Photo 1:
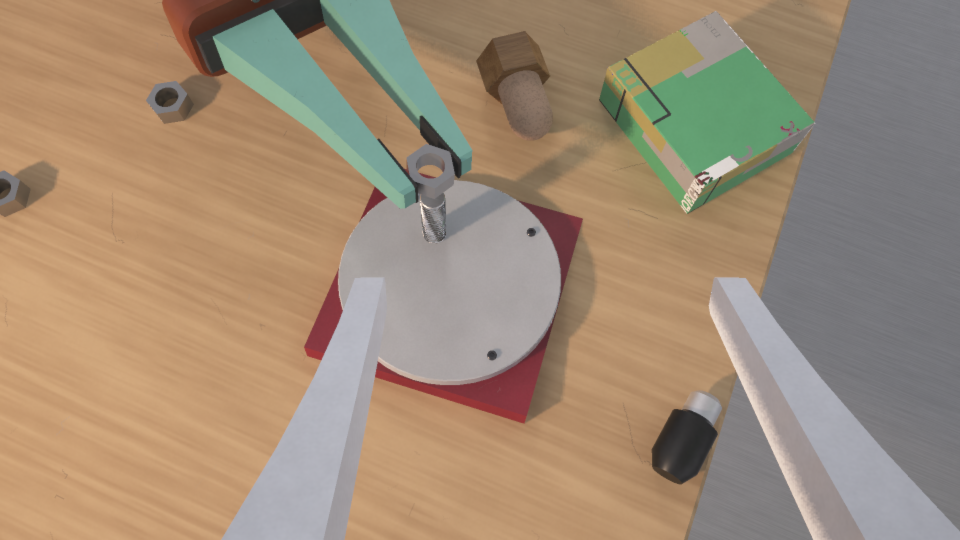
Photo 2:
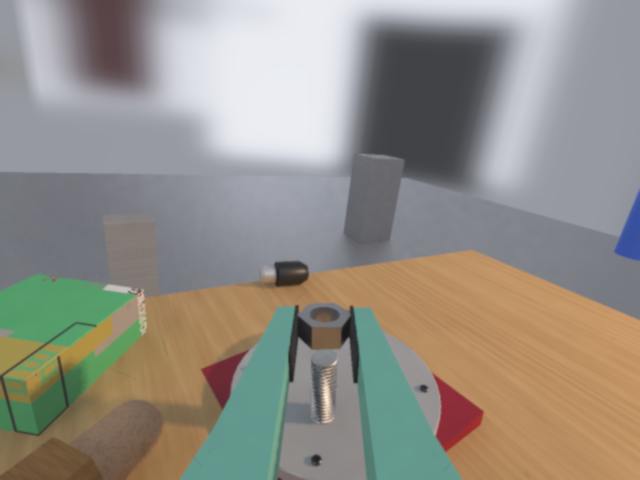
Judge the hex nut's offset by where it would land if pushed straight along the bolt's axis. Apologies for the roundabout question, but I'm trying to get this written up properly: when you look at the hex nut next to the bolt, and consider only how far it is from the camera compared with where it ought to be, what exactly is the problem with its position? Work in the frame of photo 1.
It's too far from the camera
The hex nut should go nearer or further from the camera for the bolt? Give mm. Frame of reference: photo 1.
Nearer, 3 mm.
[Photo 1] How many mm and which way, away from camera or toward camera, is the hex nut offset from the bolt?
3 mm away from the camera.
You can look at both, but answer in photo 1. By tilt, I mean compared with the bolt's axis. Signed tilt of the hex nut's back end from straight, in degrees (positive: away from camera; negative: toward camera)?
-4°
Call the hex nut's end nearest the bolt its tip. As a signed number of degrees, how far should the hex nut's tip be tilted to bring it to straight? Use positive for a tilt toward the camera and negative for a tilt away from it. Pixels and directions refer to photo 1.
+4°
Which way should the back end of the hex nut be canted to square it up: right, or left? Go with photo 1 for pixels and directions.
It should be canted left.
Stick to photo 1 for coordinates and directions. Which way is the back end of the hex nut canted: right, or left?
It's canted right.
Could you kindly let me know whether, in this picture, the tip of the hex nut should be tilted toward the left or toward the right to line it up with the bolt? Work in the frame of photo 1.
The tip should be tilted toward the right.
